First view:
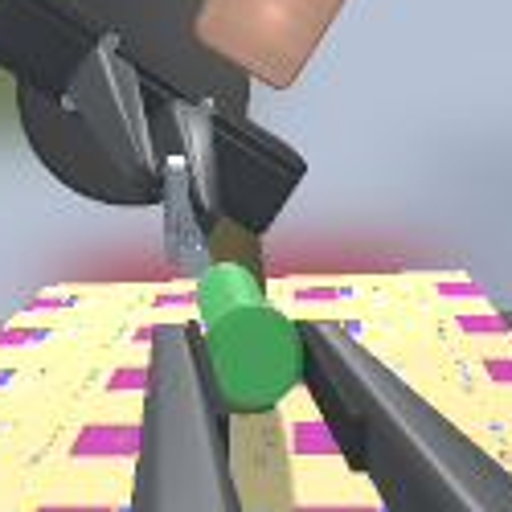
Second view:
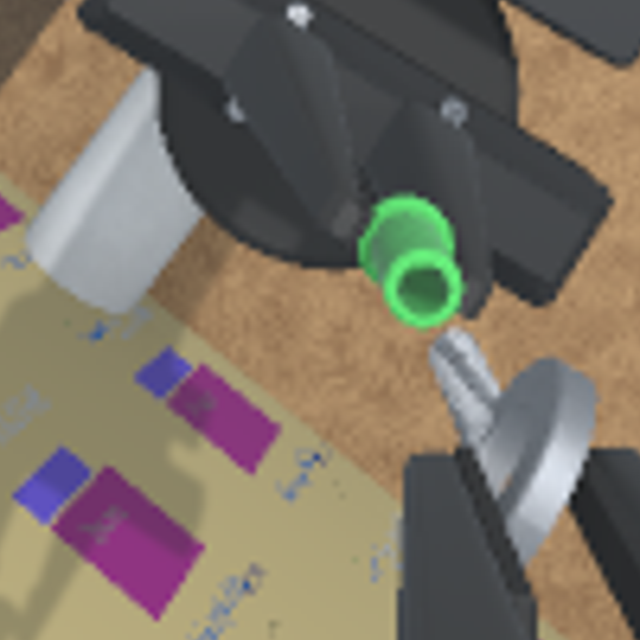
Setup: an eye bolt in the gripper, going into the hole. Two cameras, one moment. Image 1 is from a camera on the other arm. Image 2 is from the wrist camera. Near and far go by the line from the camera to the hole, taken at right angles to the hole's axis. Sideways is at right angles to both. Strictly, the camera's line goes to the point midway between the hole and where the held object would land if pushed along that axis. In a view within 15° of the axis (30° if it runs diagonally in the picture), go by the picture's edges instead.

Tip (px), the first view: (196, 264)
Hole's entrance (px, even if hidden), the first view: (226, 293)
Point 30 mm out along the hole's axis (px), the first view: (200, 236)
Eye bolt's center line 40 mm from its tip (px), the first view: (173, 202)
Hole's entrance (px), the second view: (423, 290)
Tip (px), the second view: (454, 354)
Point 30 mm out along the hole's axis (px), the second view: (458, 372)
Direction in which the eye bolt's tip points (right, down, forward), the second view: [-0.01, 0.01, 1.00]
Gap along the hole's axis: 1.7 cm
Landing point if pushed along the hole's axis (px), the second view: (434, 308)
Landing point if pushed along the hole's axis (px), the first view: (210, 301)
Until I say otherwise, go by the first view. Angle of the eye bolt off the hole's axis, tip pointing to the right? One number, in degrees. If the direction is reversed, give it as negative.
0
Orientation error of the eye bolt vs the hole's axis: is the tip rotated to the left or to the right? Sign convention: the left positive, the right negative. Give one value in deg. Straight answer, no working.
0
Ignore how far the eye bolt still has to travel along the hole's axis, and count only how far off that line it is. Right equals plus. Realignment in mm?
2 mm
